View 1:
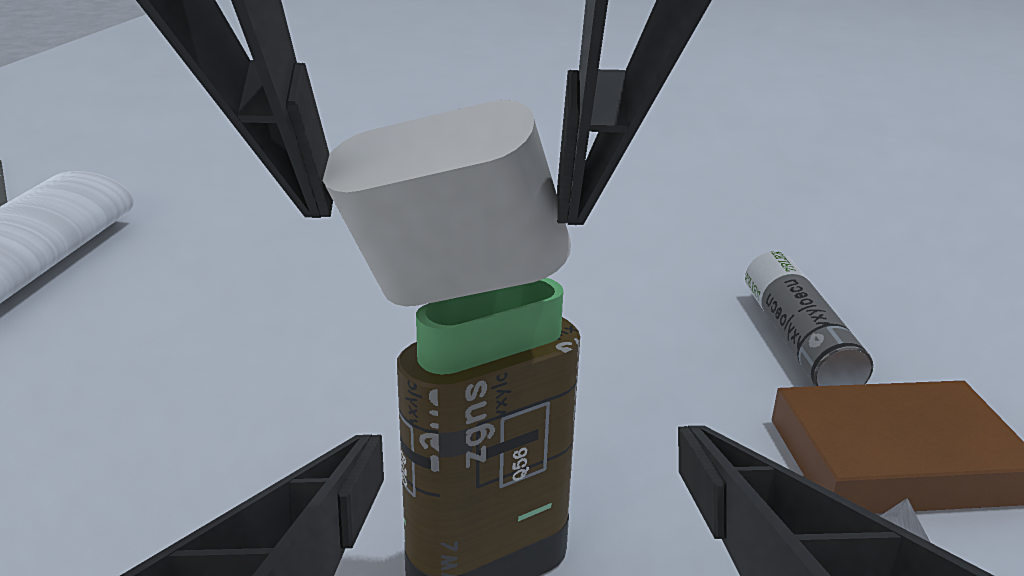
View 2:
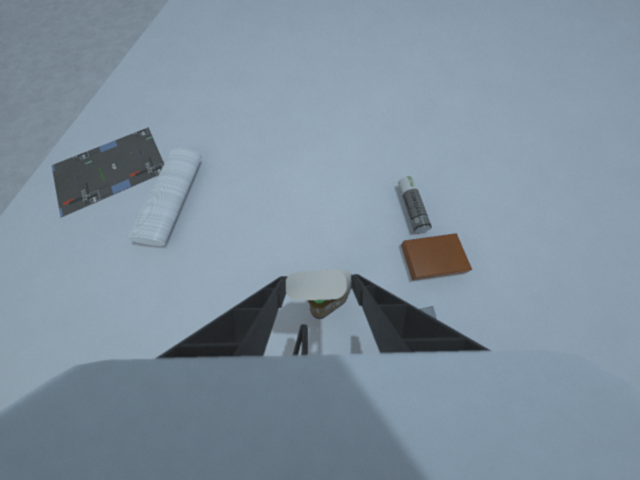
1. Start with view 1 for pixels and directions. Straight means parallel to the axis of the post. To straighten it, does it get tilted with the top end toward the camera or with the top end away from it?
Top away
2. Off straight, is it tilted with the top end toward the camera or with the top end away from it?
Top toward
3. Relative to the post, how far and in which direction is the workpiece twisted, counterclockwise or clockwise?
It's twisted 33° clockwise.
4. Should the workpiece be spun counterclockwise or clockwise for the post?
Counterclockwise
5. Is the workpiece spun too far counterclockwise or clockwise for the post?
Clockwise
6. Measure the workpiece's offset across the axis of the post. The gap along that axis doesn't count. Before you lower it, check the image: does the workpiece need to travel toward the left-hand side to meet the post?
No
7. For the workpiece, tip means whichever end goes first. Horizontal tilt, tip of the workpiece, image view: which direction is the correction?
Left
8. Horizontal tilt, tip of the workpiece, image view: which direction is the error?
Right
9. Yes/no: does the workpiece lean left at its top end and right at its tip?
yes
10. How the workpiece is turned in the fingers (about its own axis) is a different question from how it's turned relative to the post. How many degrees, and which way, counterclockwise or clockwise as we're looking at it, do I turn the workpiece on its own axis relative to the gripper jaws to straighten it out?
3 degrees clockwise
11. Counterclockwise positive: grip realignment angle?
-3°
